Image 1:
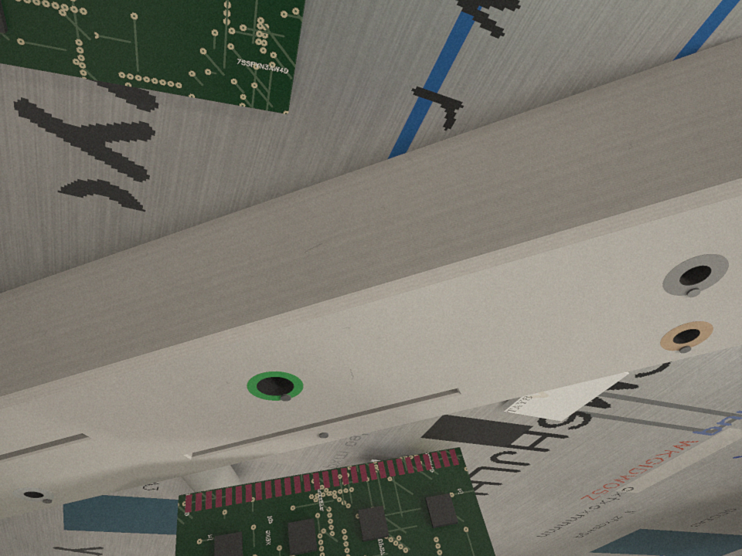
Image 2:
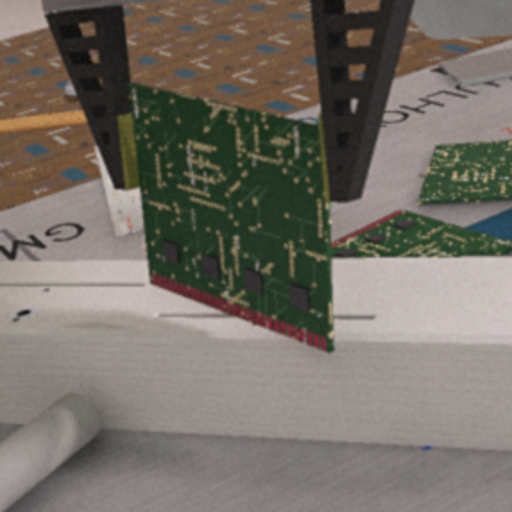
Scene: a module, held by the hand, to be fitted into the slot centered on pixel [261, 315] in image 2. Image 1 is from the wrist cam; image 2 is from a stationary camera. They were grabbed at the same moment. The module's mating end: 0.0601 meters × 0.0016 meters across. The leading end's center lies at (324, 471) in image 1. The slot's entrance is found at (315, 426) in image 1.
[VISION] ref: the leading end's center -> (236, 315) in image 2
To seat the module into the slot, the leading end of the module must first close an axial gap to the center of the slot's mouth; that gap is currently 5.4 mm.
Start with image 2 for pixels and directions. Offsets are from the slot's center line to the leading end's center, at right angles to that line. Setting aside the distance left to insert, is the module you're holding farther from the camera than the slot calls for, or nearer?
Nearer
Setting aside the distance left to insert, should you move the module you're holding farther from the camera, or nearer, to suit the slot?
Farther
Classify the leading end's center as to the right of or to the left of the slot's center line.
left
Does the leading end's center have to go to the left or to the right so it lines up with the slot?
right
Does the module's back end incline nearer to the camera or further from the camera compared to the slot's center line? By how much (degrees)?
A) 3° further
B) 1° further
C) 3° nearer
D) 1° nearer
C
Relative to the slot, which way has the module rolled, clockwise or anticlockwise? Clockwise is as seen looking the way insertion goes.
clockwise
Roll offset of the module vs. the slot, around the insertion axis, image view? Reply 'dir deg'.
cw 22
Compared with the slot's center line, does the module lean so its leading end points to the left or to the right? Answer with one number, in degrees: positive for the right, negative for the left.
-6
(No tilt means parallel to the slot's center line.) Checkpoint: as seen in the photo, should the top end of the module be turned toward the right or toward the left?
left
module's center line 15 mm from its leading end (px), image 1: (334, 544)
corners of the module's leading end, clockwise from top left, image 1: (183, 493), (455, 447), (454, 450), (185, 497)
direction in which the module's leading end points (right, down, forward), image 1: [-0.19, -0.70, 0.69]
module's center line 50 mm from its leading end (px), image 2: (223, 129)
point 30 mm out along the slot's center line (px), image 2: (241, 210)
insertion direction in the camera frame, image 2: [0.17, 0.91, 0.37]
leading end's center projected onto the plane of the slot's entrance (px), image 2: (239, 334)
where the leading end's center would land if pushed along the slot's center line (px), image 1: (324, 447)
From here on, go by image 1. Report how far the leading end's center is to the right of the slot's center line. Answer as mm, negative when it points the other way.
1.8
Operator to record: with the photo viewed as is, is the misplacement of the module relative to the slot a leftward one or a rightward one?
Rightward
